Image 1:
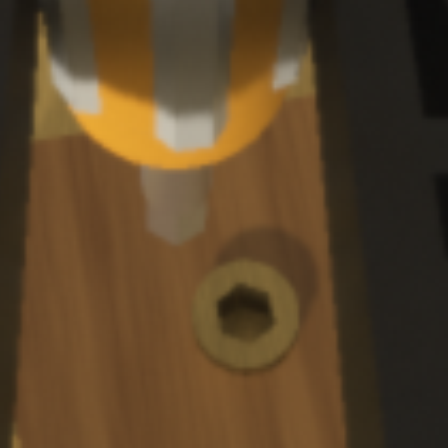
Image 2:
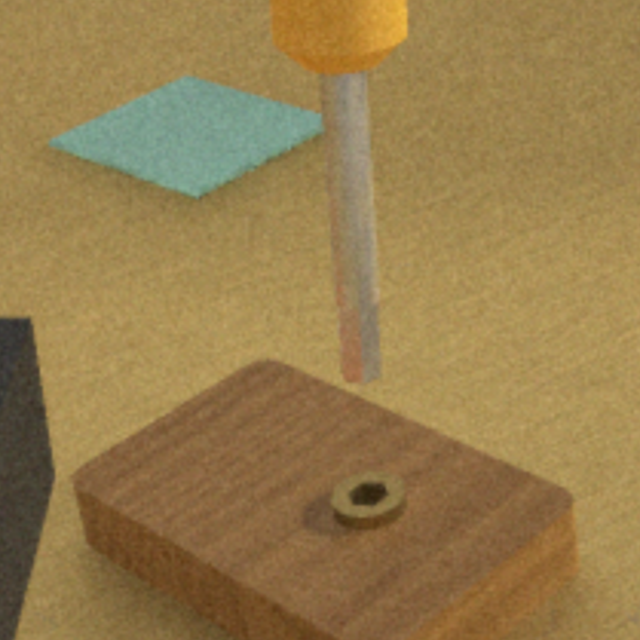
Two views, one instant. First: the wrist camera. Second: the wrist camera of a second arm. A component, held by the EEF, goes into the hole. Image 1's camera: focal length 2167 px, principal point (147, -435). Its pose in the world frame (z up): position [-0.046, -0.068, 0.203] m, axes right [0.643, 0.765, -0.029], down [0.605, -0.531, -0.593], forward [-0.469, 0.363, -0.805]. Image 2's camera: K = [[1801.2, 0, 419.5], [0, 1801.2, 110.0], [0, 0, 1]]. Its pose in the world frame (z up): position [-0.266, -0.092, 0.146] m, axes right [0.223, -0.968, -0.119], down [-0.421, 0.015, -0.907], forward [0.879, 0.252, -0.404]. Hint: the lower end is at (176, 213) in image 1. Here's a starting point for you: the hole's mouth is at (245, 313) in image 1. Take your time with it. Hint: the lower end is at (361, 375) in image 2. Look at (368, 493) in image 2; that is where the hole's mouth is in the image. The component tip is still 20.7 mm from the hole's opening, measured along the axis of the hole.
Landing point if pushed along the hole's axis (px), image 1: (180, 295)
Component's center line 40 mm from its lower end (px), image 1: (174, 60)

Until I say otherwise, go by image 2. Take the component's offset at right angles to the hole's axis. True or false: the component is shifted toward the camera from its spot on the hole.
True
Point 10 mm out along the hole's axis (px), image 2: (357, 427)
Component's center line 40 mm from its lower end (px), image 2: (341, 52)
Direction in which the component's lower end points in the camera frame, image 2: [0.05, 0.94, 0.34]

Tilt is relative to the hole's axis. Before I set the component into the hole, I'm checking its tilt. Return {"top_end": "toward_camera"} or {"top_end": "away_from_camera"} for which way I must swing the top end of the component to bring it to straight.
{"top_end": "toward_camera"}

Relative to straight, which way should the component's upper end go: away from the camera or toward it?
Its upper end should go toward the camera.

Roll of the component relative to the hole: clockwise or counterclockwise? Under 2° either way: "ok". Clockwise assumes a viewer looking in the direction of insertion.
Clockwise

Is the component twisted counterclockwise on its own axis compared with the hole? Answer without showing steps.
No
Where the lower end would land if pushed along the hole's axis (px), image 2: (384, 518)
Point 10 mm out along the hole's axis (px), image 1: (246, 276)

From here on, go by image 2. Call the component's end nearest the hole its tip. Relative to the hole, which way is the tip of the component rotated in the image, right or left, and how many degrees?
Left, 5 degrees

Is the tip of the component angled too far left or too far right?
Too far left

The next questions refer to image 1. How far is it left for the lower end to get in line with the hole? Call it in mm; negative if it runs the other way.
-5.6
